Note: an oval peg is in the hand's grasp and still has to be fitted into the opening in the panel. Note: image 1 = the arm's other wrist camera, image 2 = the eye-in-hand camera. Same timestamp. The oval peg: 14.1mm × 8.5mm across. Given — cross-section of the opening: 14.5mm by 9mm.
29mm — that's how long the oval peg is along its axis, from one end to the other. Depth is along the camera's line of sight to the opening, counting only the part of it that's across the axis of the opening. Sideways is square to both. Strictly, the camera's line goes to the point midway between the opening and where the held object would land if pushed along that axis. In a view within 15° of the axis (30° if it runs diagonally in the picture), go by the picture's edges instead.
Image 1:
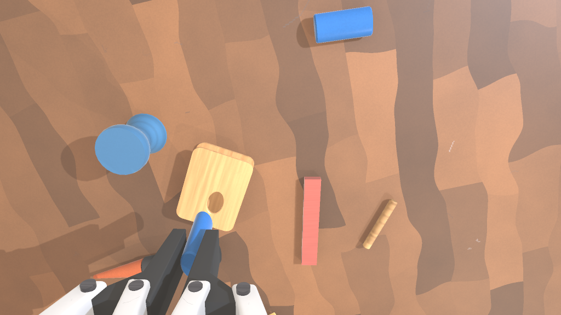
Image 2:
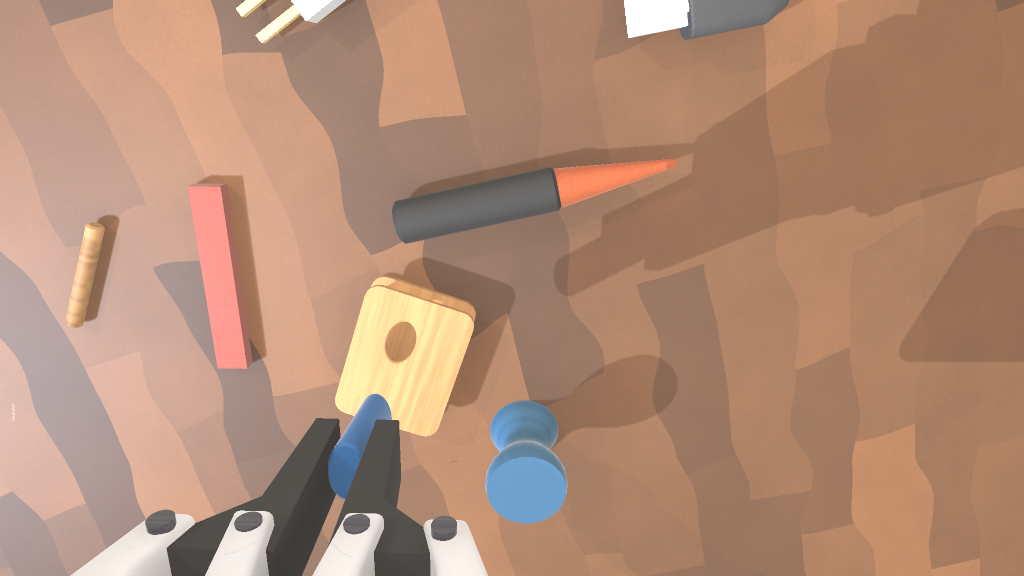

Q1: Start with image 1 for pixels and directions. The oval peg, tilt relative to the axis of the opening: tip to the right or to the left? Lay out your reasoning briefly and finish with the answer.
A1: Tip at (203,222)
20 mm back along its center line: (195,251)
If it were straight, that would be at (193,246)
The difference has a component of 3.0 px to the right
At about 2.37 px/mm, that's 3.0 / 2.37 = 1.3 mm
Its rear end leans asin(1.3 / 20) = 4° that way, so its tip points to the left
Final answer: Left

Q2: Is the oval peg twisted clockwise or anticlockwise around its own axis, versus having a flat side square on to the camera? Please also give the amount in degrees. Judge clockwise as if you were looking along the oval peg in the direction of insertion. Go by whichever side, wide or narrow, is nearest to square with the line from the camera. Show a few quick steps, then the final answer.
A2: Across its tip, its midline runs from (196,222) to (211,222)
Square to the camera, that would run from (196,220) to (211,224)
So it's rolled about 17° anticlockwise
Final answer: Anticlockwise, 17 deg

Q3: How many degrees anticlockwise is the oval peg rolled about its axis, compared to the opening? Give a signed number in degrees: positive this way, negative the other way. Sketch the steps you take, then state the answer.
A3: Across its tip, its midline runs from (196,222) to (211,222)
Matched to the opening, that would run from (196,220) to (211,224)
So it's rolled about 18° anticlockwise
Final answer: +18

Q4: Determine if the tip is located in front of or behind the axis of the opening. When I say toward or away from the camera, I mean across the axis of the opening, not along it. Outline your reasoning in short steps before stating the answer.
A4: Image 1: tip at (203,222), opening at (214,203)
Image 2: tip at (376,417), opening at (401,342)
Let g be the gap along the axis, d the offset away from image 1's camera, and s the offset to the right in image 1
s ≈ -1.4 mm
In image 1 it looks 10.5 mm out along the axis: 0.48 g + 0.88 d + 0.01 s = 10.5
In image 2 it looks 20.6 mm out along the axis: 0.44 g - 0.9 d = 20.6
Solving: g = 33.7 mm, d = -6.4 mm
Final answer: In front

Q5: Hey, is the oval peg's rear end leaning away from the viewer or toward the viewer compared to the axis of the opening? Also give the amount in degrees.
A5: Away, 6 deg

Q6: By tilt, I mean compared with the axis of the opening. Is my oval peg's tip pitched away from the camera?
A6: No.
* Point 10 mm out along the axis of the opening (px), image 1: (211,211)
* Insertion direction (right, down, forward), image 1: [0.00, -0.33, 0.94]
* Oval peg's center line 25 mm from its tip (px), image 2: (350,464)
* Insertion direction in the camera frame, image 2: [0.00, -0.33, 0.94]
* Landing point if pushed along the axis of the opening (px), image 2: (398,361)
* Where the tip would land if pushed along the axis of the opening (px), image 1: (216,192)
